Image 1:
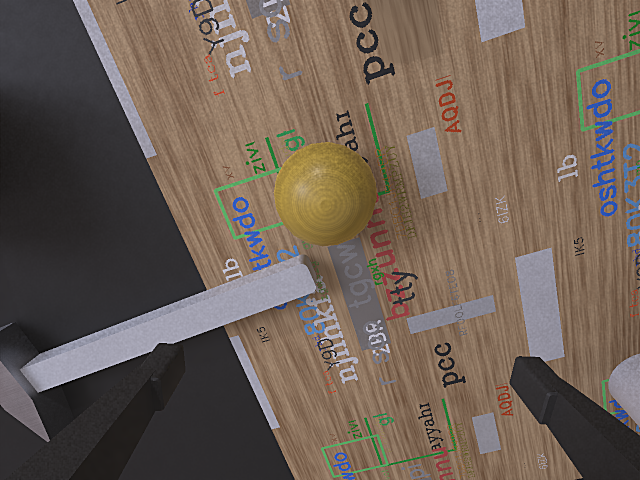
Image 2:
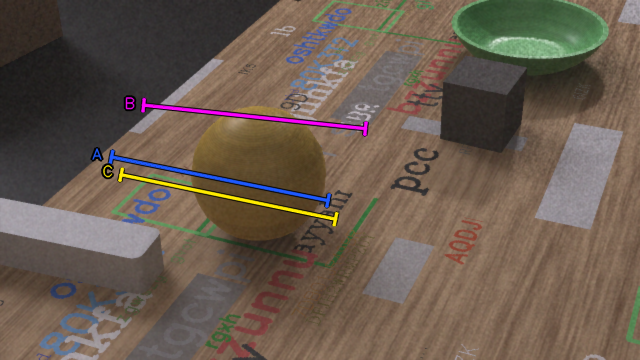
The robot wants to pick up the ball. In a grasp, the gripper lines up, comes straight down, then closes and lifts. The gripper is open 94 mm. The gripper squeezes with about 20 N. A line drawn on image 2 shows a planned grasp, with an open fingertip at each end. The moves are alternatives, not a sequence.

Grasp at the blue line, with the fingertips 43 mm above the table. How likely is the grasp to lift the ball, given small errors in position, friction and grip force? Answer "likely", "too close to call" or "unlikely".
unlikely

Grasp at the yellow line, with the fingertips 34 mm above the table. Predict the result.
A finger catches its edge, and pushes it aside.
